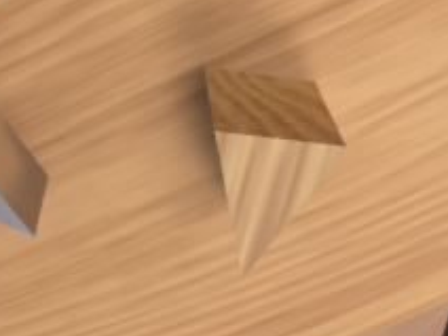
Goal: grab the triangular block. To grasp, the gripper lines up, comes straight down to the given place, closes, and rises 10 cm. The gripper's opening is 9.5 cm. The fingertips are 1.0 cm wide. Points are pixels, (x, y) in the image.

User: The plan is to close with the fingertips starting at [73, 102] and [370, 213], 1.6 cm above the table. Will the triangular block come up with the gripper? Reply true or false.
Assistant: true
